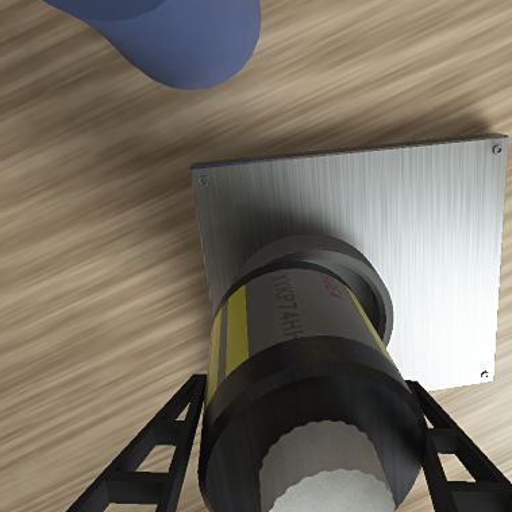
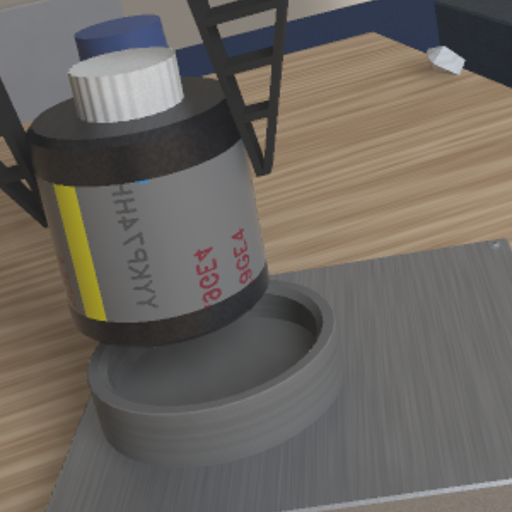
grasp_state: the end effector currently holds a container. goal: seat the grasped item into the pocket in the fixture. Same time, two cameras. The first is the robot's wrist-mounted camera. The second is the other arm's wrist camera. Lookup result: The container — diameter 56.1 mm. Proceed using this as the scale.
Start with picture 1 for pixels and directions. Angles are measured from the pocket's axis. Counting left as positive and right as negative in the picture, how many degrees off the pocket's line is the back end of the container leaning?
-2.1°

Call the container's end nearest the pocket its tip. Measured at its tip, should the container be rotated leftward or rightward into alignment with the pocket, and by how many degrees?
Rightward, 2.1°

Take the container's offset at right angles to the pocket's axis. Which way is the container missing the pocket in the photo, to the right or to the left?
It's missing it to the left.

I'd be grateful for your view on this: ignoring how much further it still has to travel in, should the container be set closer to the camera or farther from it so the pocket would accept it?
farther

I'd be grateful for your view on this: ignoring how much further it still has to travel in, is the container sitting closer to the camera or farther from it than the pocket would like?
closer

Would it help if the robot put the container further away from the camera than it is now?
Yes
